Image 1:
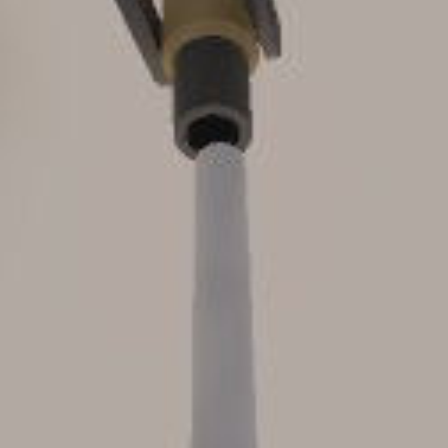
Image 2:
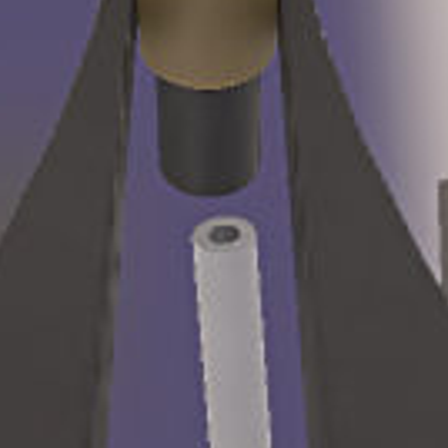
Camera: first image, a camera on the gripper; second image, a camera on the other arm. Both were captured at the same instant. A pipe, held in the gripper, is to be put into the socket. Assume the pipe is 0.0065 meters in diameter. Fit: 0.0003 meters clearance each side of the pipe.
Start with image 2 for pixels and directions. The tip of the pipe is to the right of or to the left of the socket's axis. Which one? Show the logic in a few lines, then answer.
Tip at (224, 234), socket at (209, 159)
Gap along the axis ≈ 8.4 mm
Pushed straight in, it lands at (223, 174)
Its miss has a component of 14.2 px to the right
Scale that way ≈ 9.91 px/mm
Offset = 14.2 / 9.91 = 1.4 mm
=> Right
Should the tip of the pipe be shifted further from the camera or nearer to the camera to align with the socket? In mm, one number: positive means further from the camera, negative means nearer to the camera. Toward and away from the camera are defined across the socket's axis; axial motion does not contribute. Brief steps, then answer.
Image 2: tip at (224, 234), socket at (209, 159)
Image 1: tip at (220, 165), socket at (213, 135)
Let g be the gap along the axis, d the offset away from image 2's camera, and s the offset to the right in image 2
s ≈ 1.4 mm
In image 2 it looks 7.5 mm out along the axis: 0.71 g - 0.71 d = 7.5
In image 1 it looks 3.9 mm out along the axis: 0.67 g + 0.71 d - 0.21 s = 3.9
Solving: g = 8.5 mm, d = -2.1 mm
=> 2.1
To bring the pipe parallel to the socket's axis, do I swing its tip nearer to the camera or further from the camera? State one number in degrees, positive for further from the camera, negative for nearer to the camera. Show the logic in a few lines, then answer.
Tip at (224, 234)
20 mm back along its center line: (236, 399)
If it were straight, that would be at (225, 364)
The difference has a component of 38.6 px nearer to the camera
At about 7.86 px/mm, that's 38.6 / 7.86 = 4.9 mm
Its rear end leans asin(4.9 / 20) = 14° that way, so its tip points further from the camera
=> -14
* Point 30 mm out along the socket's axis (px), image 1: (219, 306)
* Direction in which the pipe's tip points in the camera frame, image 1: [0.01, -0.49, 0.87]
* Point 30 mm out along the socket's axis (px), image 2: (211, 358)
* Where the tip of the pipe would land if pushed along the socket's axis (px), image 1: (218, 120)
